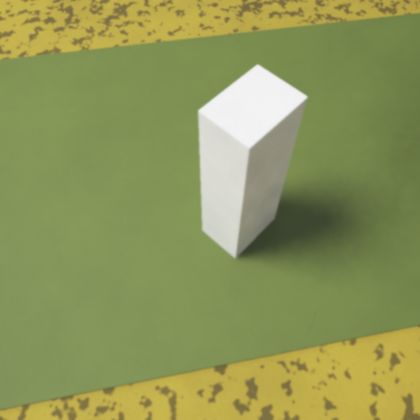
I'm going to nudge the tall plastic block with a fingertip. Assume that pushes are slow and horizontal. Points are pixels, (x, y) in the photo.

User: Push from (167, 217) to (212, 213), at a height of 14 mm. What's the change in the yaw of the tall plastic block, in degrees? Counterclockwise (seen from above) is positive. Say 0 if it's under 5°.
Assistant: 0
